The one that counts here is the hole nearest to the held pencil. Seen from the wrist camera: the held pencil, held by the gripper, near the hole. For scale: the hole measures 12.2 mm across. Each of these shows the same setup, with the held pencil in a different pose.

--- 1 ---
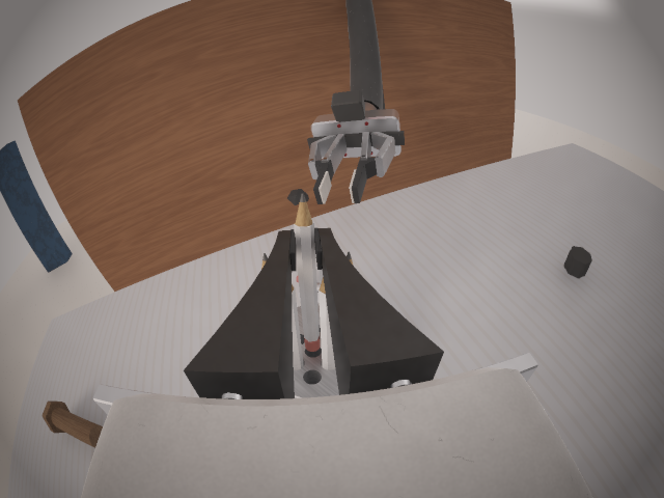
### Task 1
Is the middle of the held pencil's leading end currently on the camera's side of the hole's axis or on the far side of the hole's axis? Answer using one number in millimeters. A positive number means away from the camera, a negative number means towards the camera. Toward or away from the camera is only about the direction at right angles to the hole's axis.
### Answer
1.4

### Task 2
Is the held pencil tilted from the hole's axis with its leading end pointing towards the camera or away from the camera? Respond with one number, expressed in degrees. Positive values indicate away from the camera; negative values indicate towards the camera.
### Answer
1

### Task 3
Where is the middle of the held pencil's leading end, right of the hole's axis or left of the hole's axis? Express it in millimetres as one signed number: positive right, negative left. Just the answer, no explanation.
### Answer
-0.1
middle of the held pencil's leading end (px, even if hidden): [312, 346]

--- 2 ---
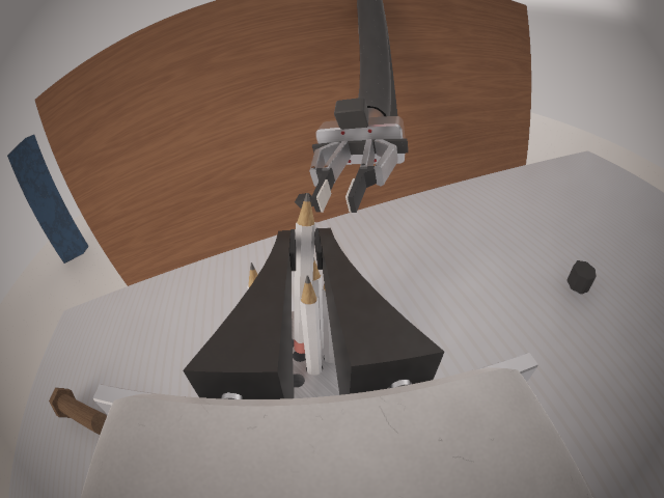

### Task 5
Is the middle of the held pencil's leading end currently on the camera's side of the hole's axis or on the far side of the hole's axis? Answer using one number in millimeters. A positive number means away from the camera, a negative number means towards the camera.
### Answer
-4.1

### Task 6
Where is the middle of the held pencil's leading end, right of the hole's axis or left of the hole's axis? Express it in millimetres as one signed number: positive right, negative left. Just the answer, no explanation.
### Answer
1.5
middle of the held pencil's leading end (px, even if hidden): [301, 348]

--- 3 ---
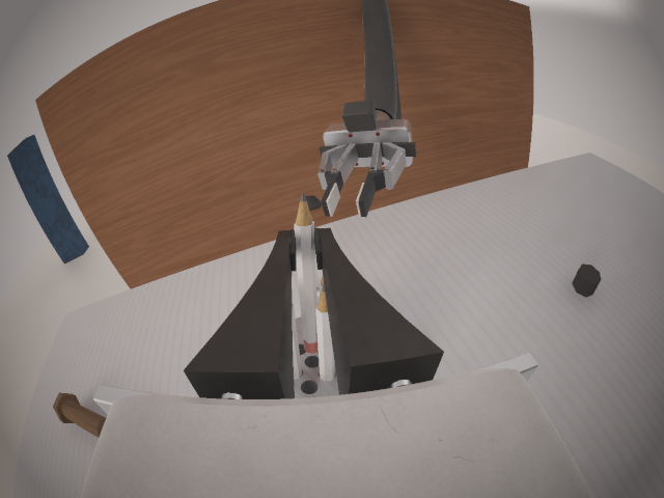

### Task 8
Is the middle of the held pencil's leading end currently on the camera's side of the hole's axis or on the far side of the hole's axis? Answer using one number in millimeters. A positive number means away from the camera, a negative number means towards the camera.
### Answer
0.0

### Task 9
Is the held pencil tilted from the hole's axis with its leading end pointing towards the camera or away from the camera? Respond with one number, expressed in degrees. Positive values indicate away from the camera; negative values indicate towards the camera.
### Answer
0

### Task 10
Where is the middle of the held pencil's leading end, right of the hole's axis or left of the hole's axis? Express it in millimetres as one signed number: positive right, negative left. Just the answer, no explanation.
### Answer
0.3
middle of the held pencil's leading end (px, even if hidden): [311, 348]

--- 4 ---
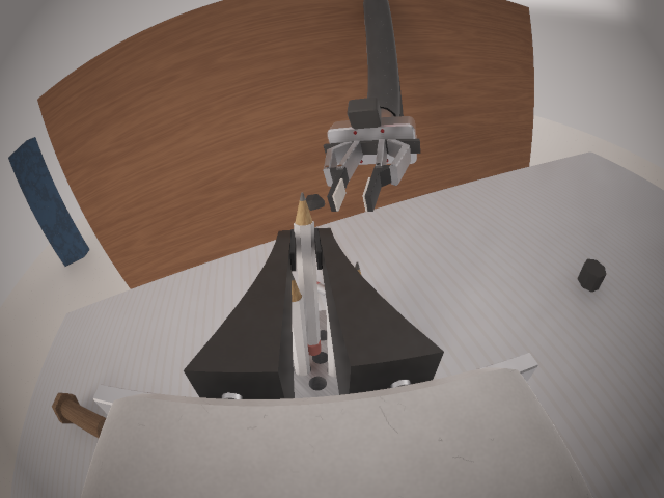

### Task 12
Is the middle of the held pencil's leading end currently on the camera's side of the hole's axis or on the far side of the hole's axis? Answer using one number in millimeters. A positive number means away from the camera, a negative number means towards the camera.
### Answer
-1.1

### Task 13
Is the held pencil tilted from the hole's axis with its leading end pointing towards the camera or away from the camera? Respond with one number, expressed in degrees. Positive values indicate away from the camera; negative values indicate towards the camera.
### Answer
-1

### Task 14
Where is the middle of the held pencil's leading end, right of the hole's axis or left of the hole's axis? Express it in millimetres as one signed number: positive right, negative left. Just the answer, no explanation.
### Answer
-4.5
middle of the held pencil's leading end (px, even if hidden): [313, 351]

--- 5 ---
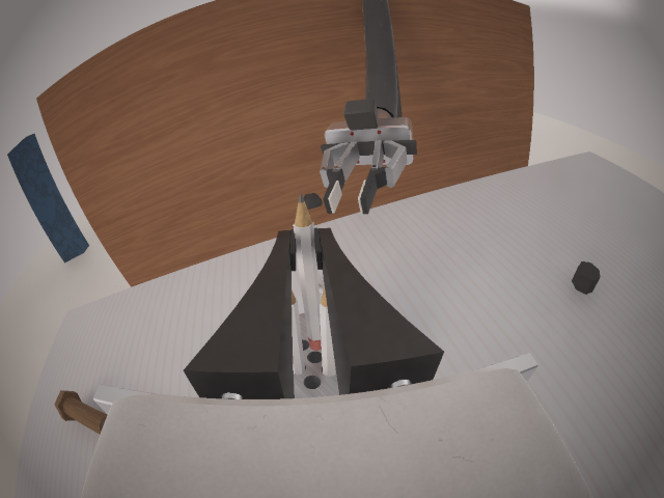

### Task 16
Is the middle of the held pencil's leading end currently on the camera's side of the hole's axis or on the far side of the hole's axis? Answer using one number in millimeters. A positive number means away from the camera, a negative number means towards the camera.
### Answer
-0.7

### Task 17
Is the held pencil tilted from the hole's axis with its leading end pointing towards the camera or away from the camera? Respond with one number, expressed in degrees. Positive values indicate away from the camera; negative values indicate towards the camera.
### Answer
1

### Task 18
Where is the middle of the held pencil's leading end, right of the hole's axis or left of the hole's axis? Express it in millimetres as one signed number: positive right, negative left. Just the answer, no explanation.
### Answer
1.8
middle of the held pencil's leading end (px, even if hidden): [316, 345]

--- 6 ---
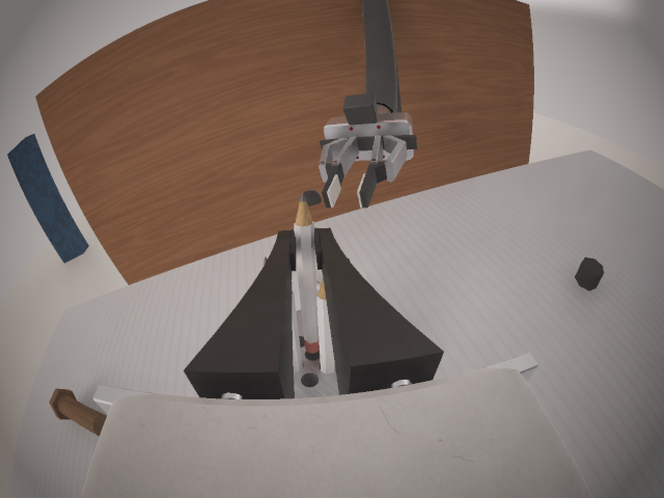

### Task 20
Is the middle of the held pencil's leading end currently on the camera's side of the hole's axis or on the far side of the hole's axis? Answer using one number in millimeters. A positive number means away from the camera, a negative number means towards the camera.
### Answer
0.0

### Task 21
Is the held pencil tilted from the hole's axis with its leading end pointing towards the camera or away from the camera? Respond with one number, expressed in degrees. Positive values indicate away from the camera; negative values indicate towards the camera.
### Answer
0

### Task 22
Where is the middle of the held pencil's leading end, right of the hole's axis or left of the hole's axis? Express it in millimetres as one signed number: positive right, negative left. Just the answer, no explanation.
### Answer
0.0
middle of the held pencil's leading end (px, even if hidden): [312, 348]

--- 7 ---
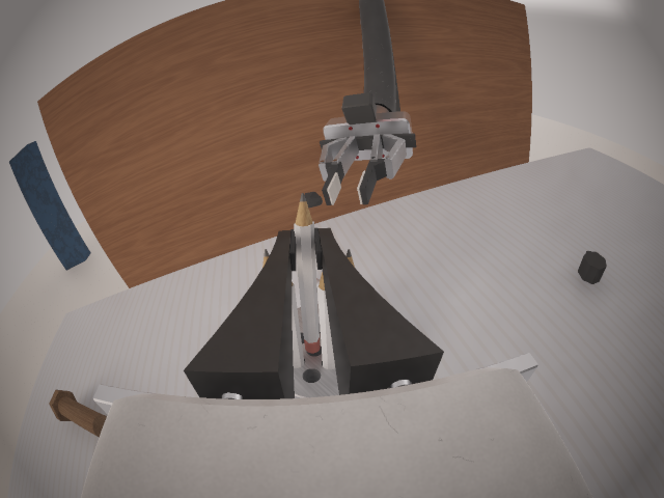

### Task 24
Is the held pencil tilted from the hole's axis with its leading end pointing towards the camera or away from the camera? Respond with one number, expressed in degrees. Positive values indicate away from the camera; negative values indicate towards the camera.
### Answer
1

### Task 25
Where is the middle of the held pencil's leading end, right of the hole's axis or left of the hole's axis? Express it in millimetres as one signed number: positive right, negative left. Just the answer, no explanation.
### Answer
-1.5
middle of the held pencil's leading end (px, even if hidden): [312, 348]
